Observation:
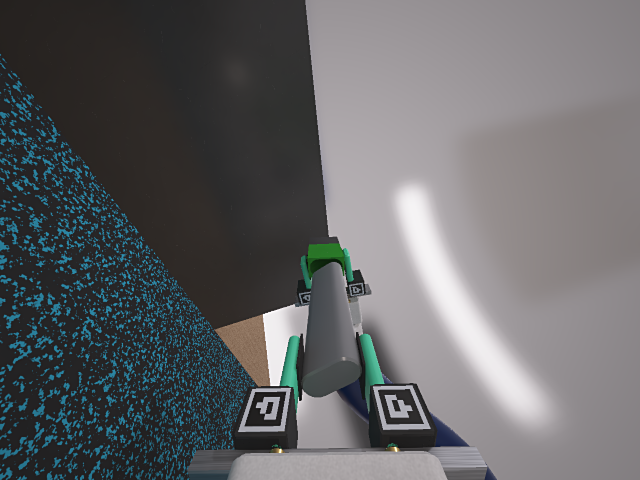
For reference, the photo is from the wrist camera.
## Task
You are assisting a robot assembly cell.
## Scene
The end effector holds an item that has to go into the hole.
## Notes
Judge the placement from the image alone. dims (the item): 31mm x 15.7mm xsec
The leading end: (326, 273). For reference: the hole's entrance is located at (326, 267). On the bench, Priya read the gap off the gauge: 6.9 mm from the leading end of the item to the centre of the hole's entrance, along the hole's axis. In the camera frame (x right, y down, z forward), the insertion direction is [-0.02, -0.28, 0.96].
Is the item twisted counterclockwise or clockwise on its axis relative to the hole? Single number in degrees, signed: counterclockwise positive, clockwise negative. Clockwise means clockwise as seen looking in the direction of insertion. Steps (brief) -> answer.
Across its leading end, its midline runs from (314, 280) to (339, 265)
Matched to the hole, that would run from (312, 273) to (341, 272)
So it's rolled about 31° counterclockwise
=> 31
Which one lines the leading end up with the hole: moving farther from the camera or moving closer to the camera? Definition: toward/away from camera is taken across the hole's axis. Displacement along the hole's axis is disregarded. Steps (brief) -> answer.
Leading end at (326, 273), hole at (326, 267)
Gap along the axis ≈ 6.9 mm
Pushed straight in, it lands at (326, 270)
Its miss has a component of 3.0 px farther from the camera
Scale that way ≈ 0.92 px/mm
Offset = 3.0 / 0.92 = 3.3 mm
=> Closer
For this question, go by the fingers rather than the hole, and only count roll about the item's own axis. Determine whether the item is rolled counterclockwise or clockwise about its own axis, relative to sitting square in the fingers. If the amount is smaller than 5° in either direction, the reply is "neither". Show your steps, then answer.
Across its leading end, its midline runs from (314, 280) to (339, 265)
Square in the fingers, that would run from (312, 273) to (341, 272)
So it's rolled about 31° counterclockwise
=> Counterclockwise
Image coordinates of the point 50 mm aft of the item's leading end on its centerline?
(328, 301)
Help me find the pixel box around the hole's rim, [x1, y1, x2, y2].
[309, 258, 342, 275]
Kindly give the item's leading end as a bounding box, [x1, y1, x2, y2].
[313, 262, 340, 283]
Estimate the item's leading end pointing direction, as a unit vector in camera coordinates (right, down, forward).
[0.01, -0.28, 0.96]
